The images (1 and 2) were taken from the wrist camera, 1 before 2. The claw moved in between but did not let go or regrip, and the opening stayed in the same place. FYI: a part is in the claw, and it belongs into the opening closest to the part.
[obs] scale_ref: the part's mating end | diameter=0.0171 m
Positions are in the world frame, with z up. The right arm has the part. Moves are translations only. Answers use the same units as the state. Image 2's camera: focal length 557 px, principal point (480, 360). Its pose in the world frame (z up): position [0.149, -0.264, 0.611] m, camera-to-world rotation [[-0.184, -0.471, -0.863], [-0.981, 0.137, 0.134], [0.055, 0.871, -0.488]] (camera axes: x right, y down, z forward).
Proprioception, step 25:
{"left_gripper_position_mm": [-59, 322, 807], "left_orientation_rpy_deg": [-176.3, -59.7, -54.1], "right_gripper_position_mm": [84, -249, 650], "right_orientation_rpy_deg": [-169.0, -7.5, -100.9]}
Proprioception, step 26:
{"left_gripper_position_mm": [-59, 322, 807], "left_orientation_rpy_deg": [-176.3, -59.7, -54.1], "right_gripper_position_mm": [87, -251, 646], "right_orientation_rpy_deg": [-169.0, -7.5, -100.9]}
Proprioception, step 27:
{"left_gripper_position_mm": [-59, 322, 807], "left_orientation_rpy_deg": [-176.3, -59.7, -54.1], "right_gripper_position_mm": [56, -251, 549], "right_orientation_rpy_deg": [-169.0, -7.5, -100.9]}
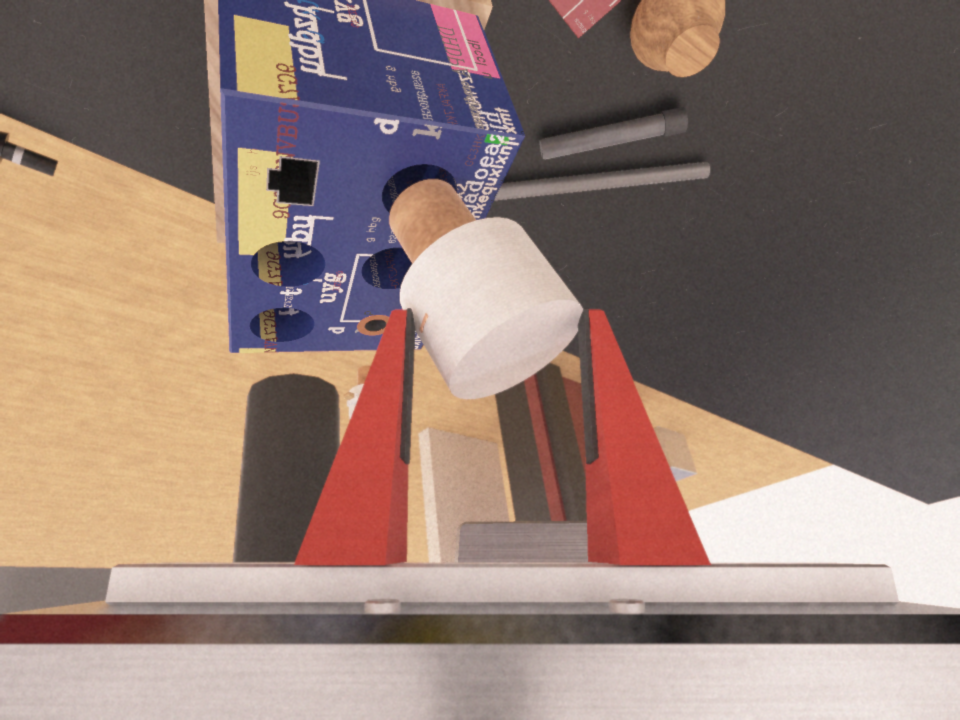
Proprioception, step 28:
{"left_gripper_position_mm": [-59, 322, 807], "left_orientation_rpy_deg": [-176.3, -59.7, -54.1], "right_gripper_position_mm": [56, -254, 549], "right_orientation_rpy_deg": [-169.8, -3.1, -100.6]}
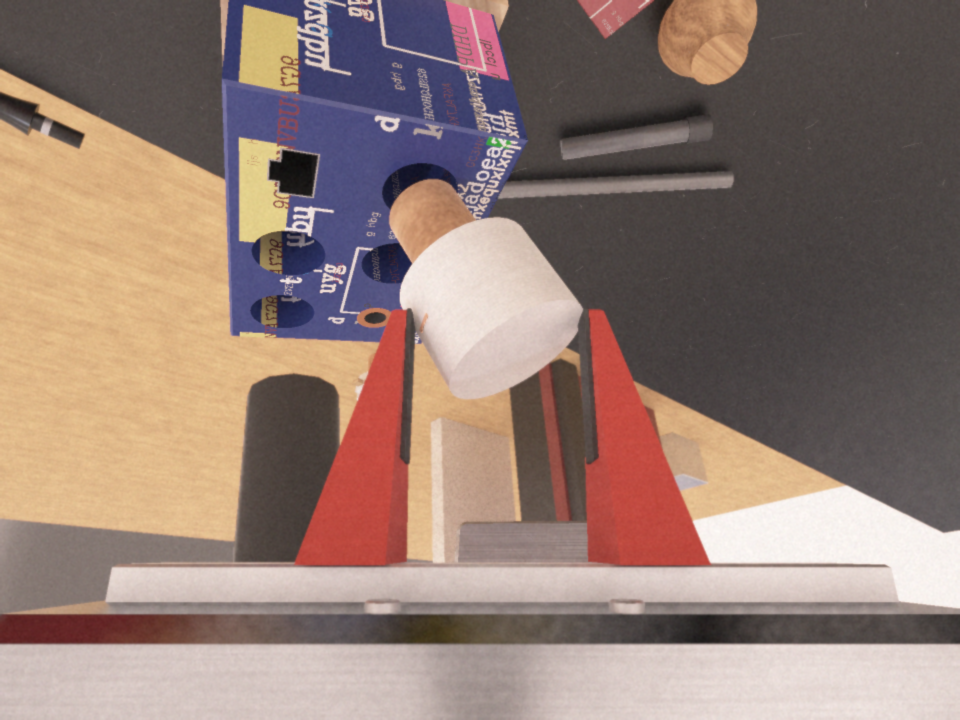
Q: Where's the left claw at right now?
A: [-59, 322, 807]

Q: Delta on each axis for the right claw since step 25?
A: [-28, -5, -101]
